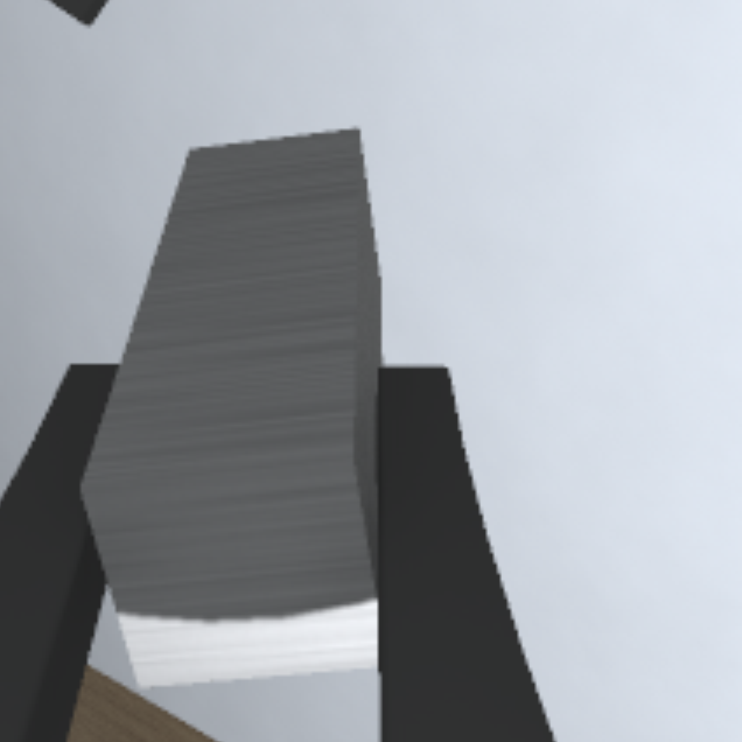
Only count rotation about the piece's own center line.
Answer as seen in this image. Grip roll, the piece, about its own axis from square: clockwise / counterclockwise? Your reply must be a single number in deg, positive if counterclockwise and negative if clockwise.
+8
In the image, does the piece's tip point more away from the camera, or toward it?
Away
